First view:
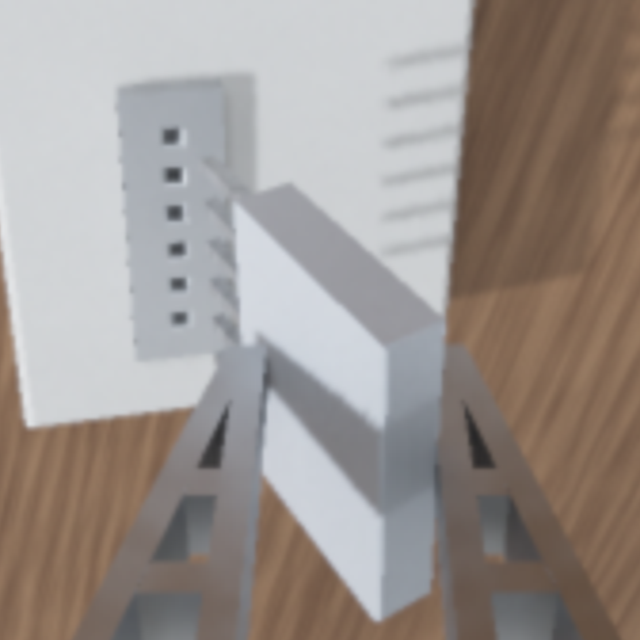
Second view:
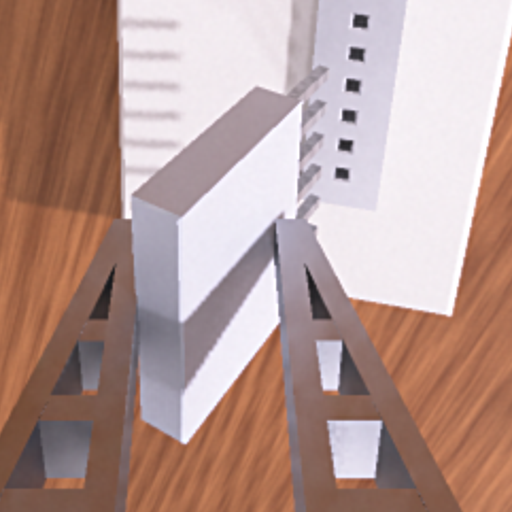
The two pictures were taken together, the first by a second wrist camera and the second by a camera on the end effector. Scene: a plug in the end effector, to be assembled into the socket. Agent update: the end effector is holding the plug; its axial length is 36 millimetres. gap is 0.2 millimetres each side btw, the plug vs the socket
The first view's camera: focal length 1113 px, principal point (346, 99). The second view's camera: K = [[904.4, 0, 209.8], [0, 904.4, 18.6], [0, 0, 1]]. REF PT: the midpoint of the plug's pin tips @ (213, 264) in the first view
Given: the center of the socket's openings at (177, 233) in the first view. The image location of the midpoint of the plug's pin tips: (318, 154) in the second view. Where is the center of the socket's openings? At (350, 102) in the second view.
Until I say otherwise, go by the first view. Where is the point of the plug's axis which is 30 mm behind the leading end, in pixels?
(369, 436)
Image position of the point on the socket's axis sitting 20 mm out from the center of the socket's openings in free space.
(193, 344)
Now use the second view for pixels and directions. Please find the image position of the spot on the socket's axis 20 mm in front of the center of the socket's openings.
(337, 189)
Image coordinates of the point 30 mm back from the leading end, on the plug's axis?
(191, 292)
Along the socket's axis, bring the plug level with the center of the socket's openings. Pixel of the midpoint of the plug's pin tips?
(326, 113)
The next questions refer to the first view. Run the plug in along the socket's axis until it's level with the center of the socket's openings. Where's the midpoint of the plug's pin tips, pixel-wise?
(204, 213)
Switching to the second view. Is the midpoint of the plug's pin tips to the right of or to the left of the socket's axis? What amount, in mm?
left, 3 mm
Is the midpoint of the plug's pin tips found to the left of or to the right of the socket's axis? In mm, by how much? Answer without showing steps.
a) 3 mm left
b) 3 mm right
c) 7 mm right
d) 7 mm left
a
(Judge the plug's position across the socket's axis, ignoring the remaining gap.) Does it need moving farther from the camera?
No.
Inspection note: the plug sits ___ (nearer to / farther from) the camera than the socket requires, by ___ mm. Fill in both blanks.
Farther from, 3 mm
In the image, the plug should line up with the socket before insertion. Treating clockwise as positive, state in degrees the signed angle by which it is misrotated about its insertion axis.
-2°
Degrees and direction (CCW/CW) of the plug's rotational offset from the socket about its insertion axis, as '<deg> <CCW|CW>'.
2 CCW
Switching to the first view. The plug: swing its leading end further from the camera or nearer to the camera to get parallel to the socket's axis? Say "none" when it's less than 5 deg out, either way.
none
